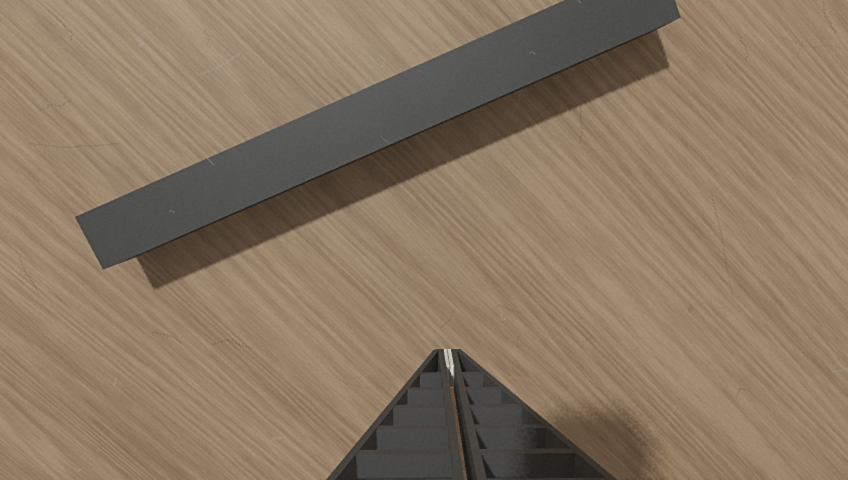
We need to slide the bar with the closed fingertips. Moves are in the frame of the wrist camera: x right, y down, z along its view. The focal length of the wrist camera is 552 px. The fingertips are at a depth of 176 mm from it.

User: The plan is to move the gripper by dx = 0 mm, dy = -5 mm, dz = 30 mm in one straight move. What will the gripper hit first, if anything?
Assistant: The table
